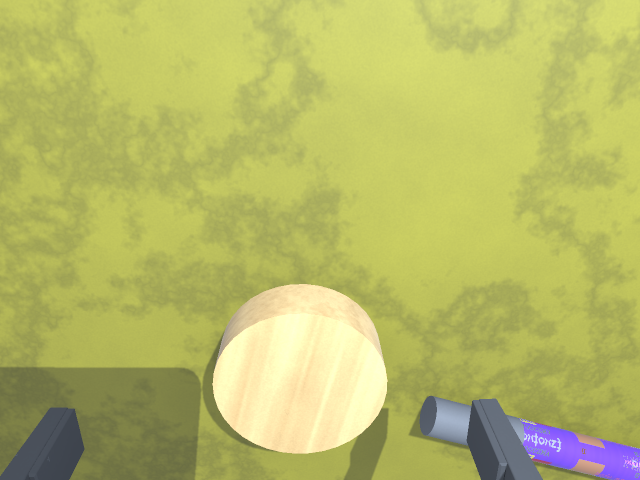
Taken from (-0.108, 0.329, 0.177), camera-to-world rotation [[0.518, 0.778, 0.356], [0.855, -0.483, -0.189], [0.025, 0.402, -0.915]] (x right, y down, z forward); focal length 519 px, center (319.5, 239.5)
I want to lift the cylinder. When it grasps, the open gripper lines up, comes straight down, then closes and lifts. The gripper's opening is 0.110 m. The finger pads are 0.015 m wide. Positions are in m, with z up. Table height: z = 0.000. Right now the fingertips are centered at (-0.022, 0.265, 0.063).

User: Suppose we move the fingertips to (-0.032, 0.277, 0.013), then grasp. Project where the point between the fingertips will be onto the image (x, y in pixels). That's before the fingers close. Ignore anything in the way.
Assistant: (294, 290)

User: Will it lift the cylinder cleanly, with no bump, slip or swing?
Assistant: No.
